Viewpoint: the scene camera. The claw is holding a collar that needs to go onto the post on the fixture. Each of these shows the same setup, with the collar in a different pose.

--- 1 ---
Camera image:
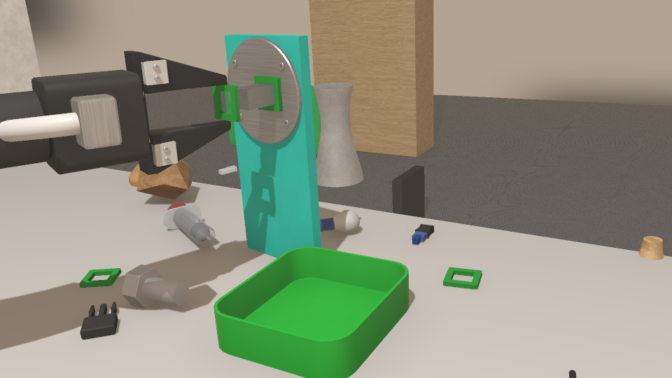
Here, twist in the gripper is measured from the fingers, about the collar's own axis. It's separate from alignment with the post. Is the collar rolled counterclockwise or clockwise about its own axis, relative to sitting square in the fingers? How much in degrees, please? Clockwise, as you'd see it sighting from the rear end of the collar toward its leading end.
0°
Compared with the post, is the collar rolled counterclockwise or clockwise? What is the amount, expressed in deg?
0°
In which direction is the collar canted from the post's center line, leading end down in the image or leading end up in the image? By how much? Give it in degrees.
down, 2°
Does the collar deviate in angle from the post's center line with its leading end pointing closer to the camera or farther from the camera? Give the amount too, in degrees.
closer, 1°

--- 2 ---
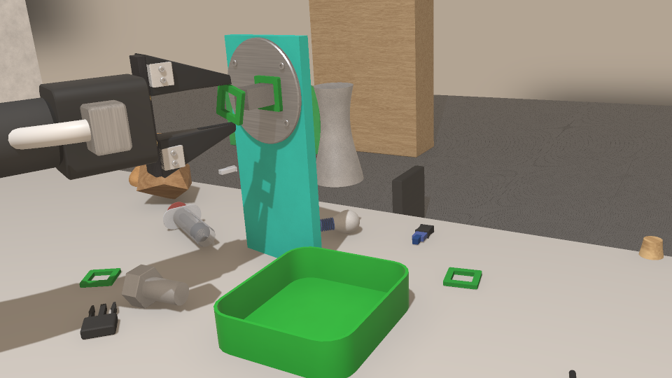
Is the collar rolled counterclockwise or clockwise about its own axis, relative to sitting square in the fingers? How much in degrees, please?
clockwise, 16°
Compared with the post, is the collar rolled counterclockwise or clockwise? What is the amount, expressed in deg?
clockwise, 16°
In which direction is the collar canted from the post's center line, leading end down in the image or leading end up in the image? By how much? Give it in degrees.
up, 1°
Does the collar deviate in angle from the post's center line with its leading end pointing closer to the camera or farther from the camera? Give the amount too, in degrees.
farther, 1°

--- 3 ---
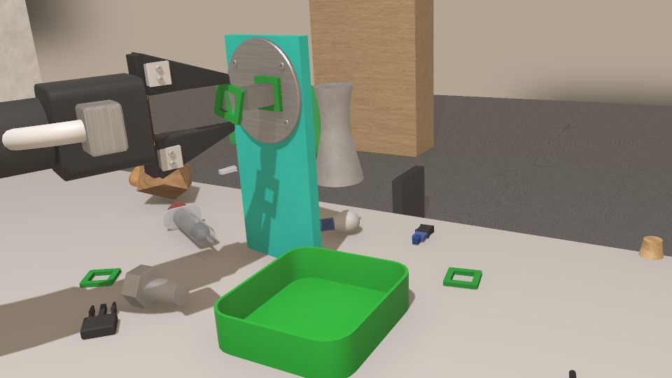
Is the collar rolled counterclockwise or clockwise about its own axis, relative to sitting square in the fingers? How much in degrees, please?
clockwise, 15°
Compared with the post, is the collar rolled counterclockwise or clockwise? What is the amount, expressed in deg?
clockwise, 15°
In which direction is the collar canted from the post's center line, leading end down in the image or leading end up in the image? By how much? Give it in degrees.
down, 2°
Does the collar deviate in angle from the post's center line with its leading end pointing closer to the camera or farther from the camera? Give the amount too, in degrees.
farther, 3°

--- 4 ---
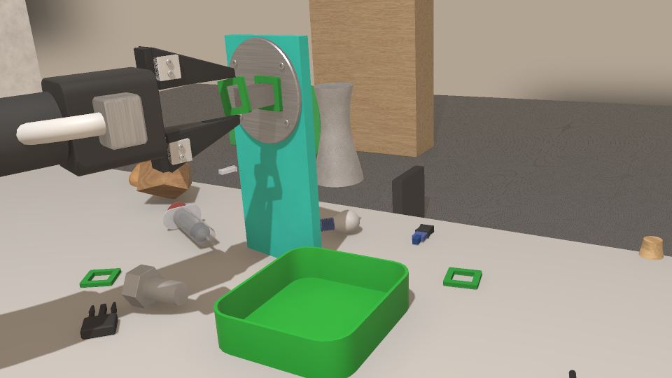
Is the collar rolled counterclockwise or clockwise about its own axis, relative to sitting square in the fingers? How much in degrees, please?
counterclockwise, 11°
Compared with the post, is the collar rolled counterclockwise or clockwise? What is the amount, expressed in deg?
counterclockwise, 11°
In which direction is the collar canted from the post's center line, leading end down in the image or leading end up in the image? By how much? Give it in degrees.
up, 1°
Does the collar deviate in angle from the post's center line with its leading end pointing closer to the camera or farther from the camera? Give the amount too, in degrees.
farther, 3°

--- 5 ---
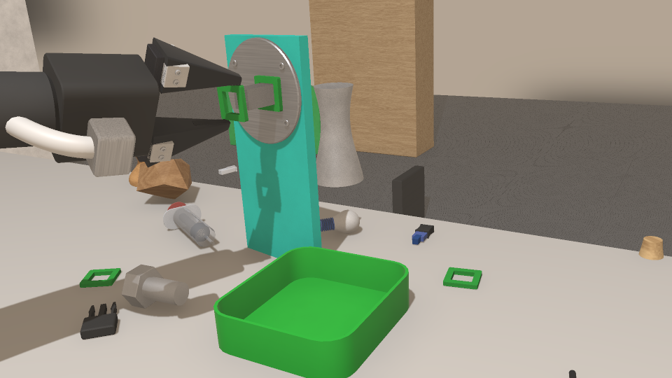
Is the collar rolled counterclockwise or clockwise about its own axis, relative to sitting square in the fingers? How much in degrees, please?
counterclockwise, 28°
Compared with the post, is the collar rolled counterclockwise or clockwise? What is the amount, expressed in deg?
0°
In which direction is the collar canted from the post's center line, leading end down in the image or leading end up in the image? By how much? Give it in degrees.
up, 3°
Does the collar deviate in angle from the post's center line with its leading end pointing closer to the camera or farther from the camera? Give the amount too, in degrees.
farther, 1°

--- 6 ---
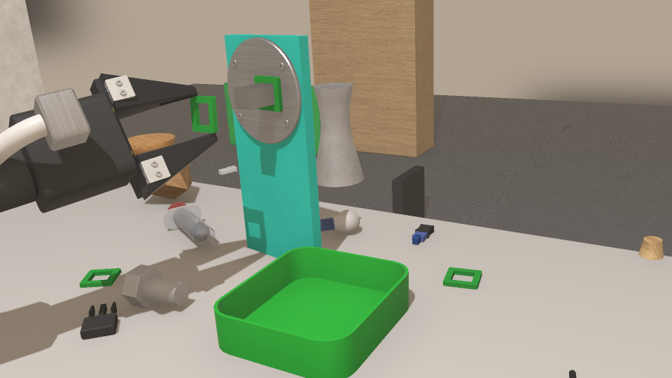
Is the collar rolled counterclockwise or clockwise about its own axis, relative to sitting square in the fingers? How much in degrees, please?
clockwise, 25°
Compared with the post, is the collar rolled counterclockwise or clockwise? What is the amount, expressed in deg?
counterclockwise, 3°
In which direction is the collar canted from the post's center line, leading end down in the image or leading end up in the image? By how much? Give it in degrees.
down, 6°
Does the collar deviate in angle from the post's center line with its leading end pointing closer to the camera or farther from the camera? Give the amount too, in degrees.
farther, 1°
